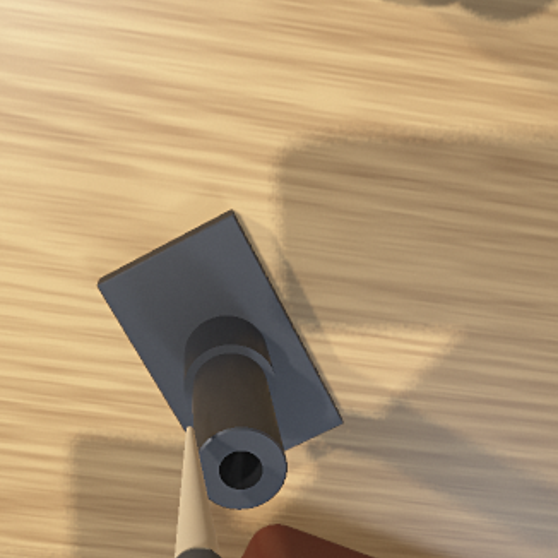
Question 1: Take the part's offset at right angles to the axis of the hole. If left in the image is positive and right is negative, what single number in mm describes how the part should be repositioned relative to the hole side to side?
-8 mm

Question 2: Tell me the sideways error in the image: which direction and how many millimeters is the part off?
Left, 8 mm

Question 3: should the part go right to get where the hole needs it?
yes

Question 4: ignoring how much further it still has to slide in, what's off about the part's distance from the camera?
it's too close

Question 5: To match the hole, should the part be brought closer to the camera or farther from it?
Farther

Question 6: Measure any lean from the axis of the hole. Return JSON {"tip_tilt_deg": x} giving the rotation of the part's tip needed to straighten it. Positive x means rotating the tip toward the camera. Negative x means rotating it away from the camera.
{"tip_tilt_deg": -3}
